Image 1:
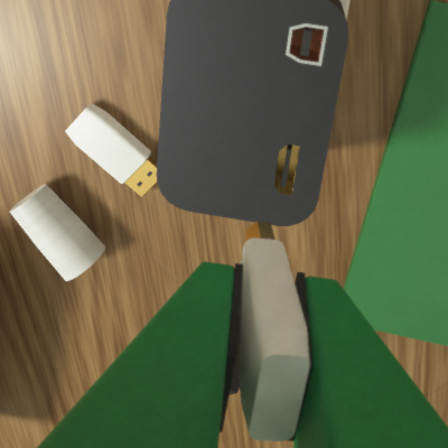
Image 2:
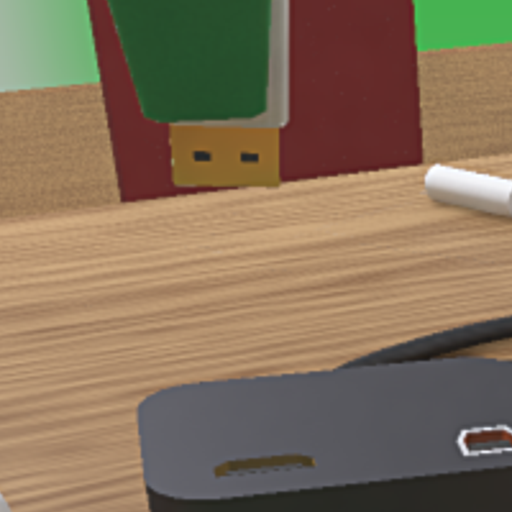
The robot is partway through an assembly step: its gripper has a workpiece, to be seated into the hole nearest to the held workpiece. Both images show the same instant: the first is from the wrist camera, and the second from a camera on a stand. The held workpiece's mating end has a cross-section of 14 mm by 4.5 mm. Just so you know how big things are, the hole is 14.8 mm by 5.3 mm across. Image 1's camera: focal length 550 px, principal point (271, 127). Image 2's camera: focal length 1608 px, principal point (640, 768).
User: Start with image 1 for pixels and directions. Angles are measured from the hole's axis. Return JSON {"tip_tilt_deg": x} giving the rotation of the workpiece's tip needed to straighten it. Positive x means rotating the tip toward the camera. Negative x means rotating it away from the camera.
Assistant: {"tip_tilt_deg": 4.7}
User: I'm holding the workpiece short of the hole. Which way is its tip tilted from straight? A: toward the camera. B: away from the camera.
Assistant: B
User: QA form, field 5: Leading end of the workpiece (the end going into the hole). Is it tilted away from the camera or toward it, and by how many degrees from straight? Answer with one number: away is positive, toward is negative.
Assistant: 4.7°
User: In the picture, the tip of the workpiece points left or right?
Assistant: left
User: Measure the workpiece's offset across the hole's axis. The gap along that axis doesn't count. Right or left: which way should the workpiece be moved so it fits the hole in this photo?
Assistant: right
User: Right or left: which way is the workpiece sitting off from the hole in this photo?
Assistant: left
